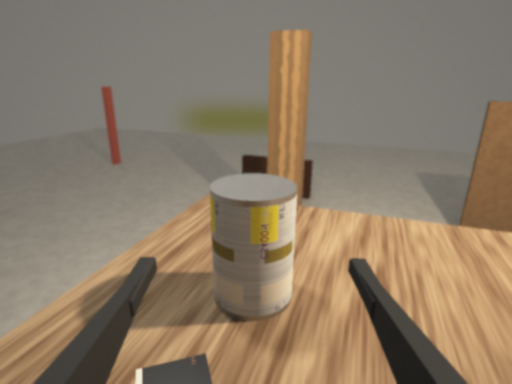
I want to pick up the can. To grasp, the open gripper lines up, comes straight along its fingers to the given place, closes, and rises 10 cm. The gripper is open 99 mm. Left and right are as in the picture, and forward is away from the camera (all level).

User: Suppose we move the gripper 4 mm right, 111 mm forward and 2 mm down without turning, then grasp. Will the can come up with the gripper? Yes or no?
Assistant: Yes

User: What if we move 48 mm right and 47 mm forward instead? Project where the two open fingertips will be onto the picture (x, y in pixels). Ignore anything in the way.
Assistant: [250, 225] and [401, 226]

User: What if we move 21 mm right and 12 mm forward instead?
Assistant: [200, 252] and [379, 253]
